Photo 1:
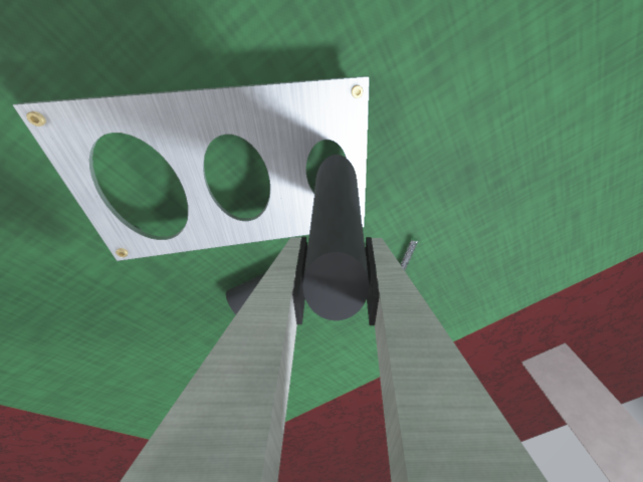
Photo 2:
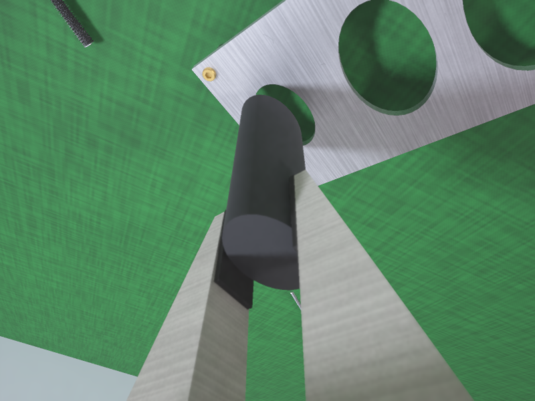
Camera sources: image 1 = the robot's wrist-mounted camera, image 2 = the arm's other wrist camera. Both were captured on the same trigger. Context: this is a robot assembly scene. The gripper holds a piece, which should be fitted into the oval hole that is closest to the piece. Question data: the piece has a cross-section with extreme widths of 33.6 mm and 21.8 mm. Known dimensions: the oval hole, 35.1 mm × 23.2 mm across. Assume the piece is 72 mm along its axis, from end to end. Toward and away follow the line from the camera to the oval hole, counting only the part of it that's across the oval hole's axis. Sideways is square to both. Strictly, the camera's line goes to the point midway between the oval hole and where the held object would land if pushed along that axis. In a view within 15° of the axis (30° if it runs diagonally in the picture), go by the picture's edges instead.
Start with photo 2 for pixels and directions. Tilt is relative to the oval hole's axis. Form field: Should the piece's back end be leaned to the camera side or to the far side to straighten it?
The back end should be leaned 8.8° to the far side.
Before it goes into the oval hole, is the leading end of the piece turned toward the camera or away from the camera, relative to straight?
away
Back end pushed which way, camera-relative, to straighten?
Away from the camera.
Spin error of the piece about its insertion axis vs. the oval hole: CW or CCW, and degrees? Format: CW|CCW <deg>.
CW 2.0
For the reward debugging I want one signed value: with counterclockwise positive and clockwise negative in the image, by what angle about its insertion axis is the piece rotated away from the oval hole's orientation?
-2.0°
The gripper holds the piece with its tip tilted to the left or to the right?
The tip is tilted to the left.
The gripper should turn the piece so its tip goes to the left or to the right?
So the tip goes to the right.
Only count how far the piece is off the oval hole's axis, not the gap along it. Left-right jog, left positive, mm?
-4 mm
